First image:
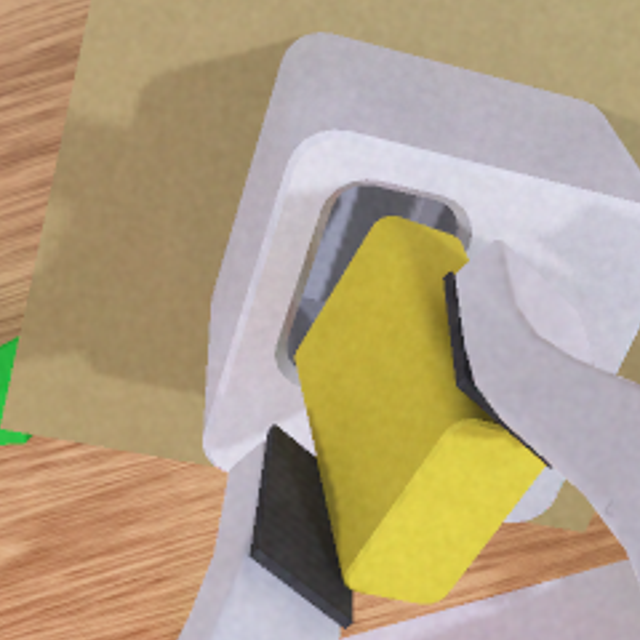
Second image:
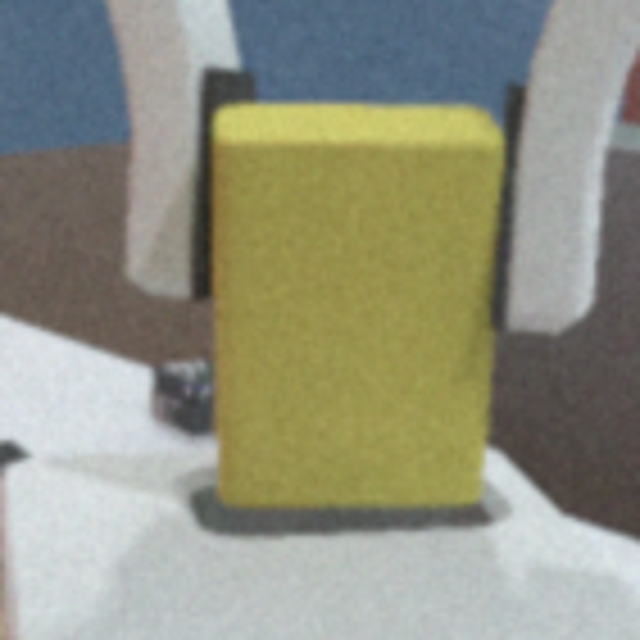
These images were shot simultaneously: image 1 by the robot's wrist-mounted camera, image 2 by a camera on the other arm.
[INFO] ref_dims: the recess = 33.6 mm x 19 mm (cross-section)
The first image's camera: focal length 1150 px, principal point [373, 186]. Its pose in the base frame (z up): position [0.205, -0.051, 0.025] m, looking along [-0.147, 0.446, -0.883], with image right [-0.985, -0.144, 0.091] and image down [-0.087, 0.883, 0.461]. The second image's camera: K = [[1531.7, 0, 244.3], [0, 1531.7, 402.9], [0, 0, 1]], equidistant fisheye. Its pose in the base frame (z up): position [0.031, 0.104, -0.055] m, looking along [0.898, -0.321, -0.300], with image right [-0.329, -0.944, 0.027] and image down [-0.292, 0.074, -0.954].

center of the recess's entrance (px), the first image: [371, 296]
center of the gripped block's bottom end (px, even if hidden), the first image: [376, 302]
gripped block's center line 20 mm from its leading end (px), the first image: [407, 396]
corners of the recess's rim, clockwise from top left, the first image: [342, 183], [469, 213], [397, 397], [278, 373]
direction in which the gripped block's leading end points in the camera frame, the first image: [-0.20, -0.54, 0.82]
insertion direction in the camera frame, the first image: [-0.09, -0.46, 0.88]
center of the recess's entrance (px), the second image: [341, 495]
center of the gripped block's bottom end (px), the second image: [348, 477]
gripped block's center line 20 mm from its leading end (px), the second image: [352, 311]
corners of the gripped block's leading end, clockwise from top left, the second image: [223, 449], [465, 448], [480, 506], [221, 507]
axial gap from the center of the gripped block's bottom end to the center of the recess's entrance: 2.3 mm
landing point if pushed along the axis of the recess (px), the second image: [347, 496]
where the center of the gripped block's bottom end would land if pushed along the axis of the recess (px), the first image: [375, 293]
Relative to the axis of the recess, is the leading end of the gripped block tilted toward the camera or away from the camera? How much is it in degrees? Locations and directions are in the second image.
away, 8.3°
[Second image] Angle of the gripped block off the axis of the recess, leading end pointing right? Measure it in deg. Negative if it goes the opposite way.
1.2
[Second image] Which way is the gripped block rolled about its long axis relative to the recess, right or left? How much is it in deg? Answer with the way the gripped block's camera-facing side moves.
left, 10.4°
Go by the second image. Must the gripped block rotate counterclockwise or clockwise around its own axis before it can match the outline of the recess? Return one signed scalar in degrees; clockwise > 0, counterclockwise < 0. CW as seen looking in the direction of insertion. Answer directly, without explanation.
-10.4
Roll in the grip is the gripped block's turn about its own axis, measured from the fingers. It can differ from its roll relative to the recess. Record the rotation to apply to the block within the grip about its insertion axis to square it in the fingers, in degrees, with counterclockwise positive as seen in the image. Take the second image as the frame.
-17.2°
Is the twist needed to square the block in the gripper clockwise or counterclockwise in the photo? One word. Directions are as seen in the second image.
clockwise
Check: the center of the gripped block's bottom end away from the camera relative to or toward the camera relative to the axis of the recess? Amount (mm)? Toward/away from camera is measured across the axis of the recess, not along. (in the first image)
toward, 0.3 mm
